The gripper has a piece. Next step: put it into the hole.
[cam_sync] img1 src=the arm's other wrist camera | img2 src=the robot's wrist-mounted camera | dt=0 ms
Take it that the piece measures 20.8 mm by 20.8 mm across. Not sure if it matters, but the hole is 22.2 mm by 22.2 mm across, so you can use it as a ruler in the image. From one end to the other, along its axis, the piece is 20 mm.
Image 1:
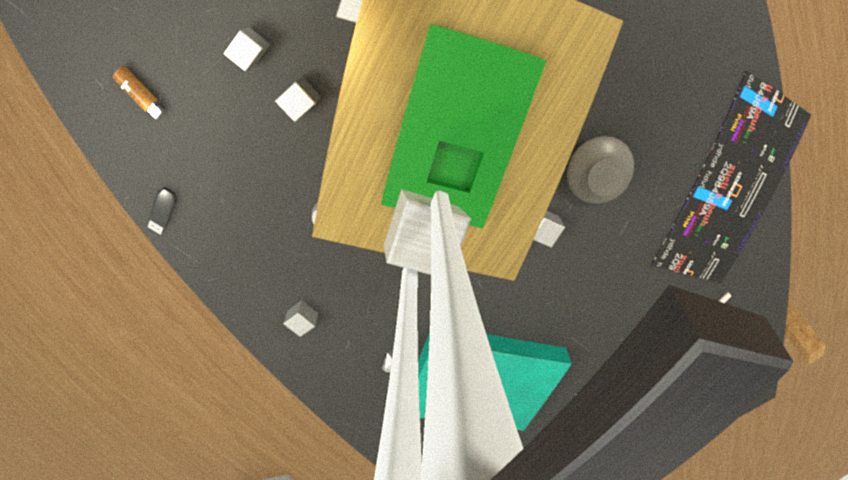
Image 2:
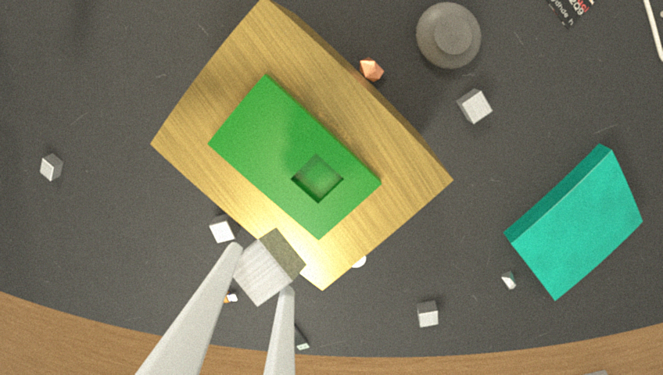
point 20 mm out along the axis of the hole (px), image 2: (313, 192)
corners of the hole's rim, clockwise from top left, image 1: (439, 140), (484, 152), (469, 193), (426, 182)

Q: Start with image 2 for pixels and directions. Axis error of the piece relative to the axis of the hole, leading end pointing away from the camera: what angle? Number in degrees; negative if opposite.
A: 10

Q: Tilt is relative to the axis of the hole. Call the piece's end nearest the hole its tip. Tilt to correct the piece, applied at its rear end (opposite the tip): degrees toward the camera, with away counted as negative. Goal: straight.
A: -10°
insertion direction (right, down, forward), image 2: [0.06, -0.38, 0.92]
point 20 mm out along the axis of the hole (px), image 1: (458, 185)
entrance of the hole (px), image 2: (317, 179)

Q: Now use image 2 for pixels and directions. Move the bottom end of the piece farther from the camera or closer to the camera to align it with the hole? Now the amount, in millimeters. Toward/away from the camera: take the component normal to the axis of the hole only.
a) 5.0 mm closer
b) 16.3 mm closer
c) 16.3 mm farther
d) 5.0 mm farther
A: b

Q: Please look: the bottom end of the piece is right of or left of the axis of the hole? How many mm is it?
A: left, 7.6 mm

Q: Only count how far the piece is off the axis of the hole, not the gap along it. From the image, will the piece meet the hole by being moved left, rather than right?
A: No
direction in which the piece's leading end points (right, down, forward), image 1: [-0.14, -0.28, 0.95]

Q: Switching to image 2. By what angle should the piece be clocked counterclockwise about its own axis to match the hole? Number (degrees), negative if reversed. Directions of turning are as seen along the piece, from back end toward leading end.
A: 4

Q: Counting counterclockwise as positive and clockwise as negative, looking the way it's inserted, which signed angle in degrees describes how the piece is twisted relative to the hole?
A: -4°

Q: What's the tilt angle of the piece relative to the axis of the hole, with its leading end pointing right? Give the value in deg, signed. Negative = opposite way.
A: 14
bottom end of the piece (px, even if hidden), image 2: (275, 258)
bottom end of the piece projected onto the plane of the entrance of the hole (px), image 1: (418, 158)
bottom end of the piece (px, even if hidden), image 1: (420, 225)
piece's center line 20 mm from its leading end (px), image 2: (256, 274)
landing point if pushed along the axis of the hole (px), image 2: (296, 199)
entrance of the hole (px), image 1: (455, 167)

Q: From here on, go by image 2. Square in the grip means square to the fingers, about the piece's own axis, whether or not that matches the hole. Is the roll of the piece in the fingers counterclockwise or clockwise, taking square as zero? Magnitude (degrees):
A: clockwise, 1°
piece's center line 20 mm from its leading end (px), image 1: (429, 241)
